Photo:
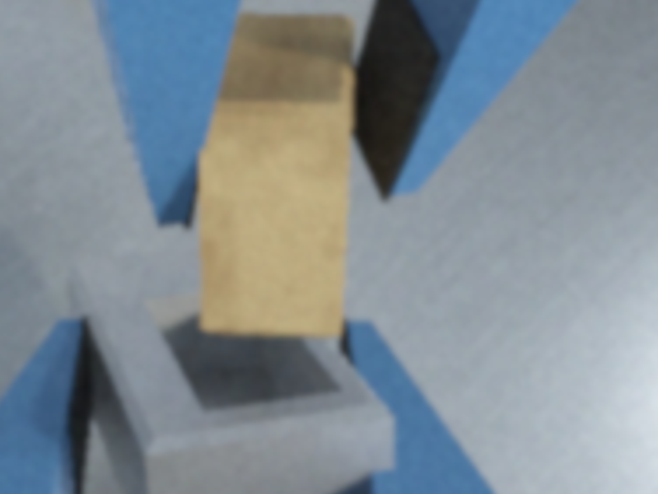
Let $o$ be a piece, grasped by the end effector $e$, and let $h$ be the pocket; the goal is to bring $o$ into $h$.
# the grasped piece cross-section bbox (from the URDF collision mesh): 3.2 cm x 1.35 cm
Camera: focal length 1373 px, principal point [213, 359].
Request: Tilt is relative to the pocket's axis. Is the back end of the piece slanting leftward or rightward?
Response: It slants rightward.
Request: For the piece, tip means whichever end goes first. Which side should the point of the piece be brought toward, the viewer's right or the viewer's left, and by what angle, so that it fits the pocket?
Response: The viewer's right, 3°
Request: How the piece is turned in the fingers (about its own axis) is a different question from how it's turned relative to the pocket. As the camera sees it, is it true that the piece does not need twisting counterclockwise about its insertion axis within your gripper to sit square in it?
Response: No
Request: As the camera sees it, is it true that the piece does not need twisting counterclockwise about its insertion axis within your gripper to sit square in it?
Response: No
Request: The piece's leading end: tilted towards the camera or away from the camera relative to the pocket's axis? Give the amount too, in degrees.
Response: Away, 5°
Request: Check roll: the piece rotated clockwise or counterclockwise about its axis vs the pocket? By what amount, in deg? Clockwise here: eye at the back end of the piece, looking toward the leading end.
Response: Clockwise, 19°
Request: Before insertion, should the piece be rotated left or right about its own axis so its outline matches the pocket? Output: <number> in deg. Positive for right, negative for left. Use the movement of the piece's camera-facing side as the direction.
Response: 19
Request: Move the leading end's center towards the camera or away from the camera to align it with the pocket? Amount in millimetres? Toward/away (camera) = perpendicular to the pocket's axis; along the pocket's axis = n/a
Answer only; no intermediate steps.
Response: Away, 3.0 mm
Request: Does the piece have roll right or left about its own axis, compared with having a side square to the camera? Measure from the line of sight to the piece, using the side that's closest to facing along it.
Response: Left
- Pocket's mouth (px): [234, 341]
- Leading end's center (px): [280, 270]
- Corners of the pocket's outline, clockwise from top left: [142, 299], [258, 284], [343, 391], [203, 412]
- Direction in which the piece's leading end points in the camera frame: [0.01, 0.88, 0.48]
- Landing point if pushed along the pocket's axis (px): [283, 350]
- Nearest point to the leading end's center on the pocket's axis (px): [230, 263]
